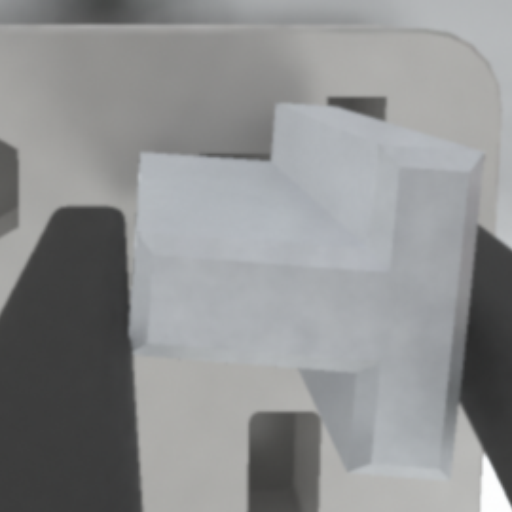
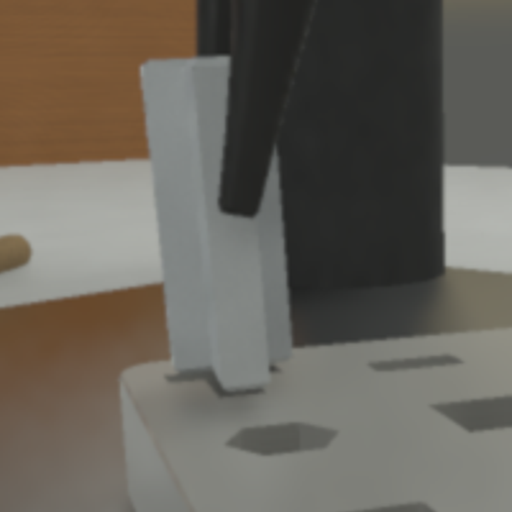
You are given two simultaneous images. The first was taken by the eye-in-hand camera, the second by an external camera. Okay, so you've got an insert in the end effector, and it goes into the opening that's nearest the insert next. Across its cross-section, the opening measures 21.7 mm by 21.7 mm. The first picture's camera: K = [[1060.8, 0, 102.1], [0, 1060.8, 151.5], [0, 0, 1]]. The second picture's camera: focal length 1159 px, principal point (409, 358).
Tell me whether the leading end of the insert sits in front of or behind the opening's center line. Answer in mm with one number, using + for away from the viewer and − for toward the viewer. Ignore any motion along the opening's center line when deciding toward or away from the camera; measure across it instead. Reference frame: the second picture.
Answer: -7.2

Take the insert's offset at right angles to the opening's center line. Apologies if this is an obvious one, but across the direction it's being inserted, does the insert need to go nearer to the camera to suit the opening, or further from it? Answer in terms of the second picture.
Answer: further

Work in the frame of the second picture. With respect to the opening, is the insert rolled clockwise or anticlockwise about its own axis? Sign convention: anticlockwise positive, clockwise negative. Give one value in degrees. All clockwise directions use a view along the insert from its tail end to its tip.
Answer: -3.9

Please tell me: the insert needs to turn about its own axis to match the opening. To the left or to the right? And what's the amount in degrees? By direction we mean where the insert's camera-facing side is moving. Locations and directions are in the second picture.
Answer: right, 3.9°

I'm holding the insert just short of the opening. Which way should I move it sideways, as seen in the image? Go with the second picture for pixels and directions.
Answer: Left.

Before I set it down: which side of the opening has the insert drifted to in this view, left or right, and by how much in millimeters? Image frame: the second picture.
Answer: Right, 1.4 millimeters

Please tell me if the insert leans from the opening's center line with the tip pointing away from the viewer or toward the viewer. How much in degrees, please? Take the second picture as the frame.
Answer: away, 2.7°

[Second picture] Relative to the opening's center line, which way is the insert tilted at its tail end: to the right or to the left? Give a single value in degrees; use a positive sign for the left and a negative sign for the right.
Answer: +1.9

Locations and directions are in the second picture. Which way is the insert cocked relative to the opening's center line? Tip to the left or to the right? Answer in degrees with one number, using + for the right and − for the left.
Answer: +1.9
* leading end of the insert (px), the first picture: (231, 193)
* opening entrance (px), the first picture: (290, 188)
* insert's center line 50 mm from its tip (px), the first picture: (290, 291)
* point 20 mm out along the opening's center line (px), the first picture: (326, 223)
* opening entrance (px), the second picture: (230, 382)
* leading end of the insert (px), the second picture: (238, 375)
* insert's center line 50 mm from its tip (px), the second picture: (212, 90)
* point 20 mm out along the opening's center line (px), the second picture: (224, 275)
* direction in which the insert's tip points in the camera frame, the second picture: [0.05, 0.96, 0.27]
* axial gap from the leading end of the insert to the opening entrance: 2.9 mm
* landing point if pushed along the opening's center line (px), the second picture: (239, 390)
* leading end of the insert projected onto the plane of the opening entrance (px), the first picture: (228, 188)
